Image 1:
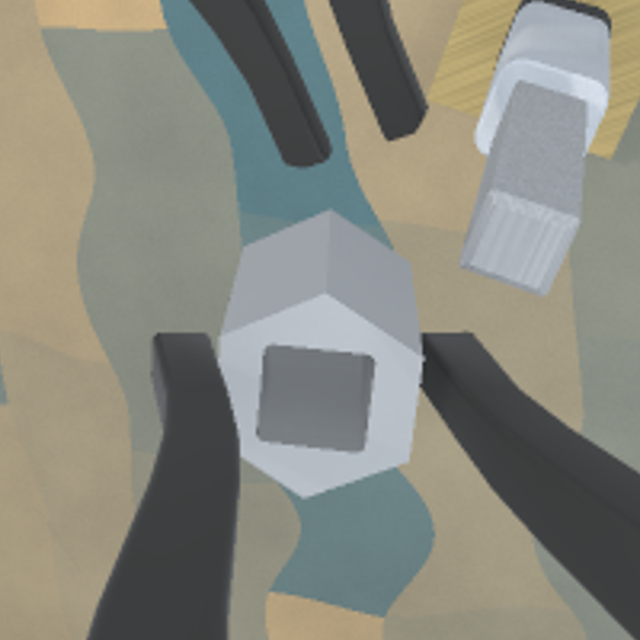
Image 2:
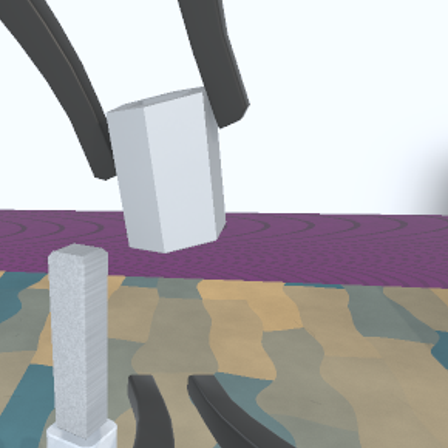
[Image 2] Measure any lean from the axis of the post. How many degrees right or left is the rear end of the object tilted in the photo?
11° left.
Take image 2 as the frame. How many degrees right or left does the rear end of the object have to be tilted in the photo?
11° right.
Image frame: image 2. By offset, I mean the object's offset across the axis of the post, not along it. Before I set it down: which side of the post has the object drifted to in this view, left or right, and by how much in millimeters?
Right, 27.7 millimeters
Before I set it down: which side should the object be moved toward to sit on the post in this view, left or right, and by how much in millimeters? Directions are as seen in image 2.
Left, 27.7 millimeters
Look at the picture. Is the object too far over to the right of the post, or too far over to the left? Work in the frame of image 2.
right
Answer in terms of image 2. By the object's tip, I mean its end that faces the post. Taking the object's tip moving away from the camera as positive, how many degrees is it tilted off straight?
2°
